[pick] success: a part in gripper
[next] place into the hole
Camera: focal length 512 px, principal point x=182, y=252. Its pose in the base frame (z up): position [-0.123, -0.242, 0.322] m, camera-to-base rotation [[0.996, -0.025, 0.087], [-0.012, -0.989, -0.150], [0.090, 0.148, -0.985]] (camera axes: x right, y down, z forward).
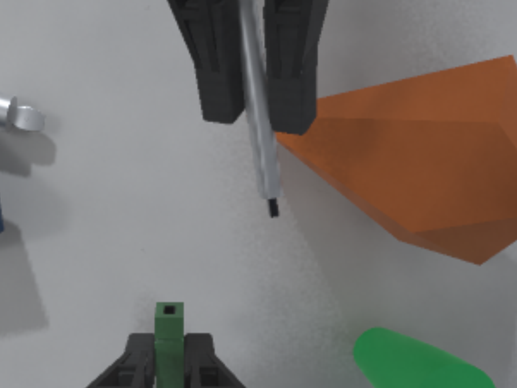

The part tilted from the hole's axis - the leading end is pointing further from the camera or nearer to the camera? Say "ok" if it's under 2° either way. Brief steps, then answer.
If it were straight, the part would be seen about 77° from end-on
It's seen about 80° from end-on
Its back end leans 80 - 77 = 3° further from the camera, so its leading end points nearer to the camera
Final answer: Nearer

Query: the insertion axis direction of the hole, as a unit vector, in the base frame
[0.00, -0.99, -0.14]

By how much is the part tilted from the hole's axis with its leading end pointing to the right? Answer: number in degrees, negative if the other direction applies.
+11

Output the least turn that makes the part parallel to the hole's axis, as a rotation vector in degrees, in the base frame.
[5, 1, -10]

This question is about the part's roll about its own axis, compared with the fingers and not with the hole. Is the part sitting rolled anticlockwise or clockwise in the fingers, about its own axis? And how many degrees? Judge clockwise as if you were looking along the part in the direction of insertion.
Unclear from this view: somewhere between 15° anticlockwise and 54° anticlockwise. I'd look again from closer, or from another side.

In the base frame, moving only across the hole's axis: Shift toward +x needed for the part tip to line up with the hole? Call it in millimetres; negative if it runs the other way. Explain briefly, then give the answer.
Move to the right ≈ -26.5 mm, along [0.99, -0.02, 0.16]
Move further from the camera ≈ 7.6 mm, along [0.16, 0.14, -0.98]
x: -26.5 × 0.99 + 7.6 × 0.16 = -25.0 mm
Final answer: -25.0

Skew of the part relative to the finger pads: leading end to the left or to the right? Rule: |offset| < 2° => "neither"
Right

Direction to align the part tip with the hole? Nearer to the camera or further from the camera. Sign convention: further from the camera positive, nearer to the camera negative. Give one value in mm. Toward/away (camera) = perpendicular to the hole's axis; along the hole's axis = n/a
+7.6

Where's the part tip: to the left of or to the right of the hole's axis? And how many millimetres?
Right, 26.5 mm
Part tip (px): x=273, y=215
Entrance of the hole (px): x=169, y=309
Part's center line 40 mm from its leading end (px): x=248, y=44
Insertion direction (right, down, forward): [0.00, 0.96, 0.29]
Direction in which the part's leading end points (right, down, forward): [0.18, 0.96, 0.22]
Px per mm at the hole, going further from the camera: 1.5
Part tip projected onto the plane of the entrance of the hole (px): x=268, y=324
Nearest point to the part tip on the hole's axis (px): x=168, y=207
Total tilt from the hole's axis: 11°
